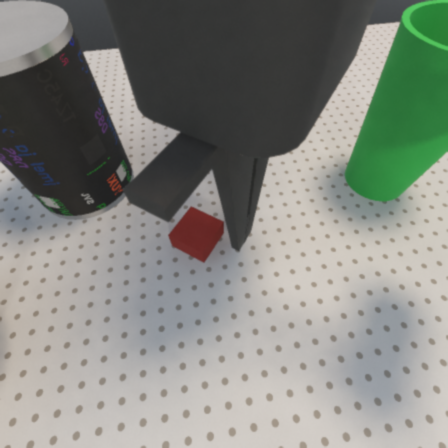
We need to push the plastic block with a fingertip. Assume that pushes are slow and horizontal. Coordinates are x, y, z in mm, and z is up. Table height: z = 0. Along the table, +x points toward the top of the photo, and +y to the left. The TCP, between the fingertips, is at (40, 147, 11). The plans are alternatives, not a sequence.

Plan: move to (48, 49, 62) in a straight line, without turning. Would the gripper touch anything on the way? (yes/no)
no

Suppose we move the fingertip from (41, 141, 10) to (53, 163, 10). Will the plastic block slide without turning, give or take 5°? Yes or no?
No

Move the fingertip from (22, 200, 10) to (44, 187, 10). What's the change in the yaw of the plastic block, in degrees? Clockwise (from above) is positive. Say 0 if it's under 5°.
23

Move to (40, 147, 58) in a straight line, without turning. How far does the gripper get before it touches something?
All the way
